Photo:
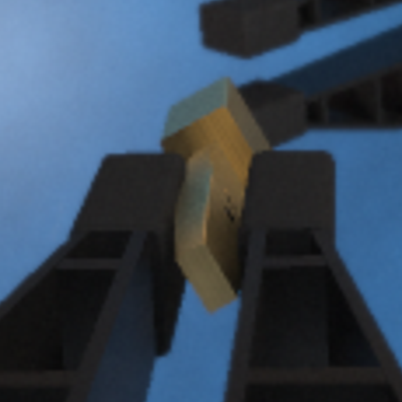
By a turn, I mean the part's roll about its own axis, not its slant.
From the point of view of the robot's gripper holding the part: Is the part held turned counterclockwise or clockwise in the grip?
counterclockwise
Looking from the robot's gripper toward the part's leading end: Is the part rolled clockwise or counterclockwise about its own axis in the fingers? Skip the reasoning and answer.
counterclockwise
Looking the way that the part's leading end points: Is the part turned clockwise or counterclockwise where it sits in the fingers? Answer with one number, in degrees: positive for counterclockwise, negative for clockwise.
27
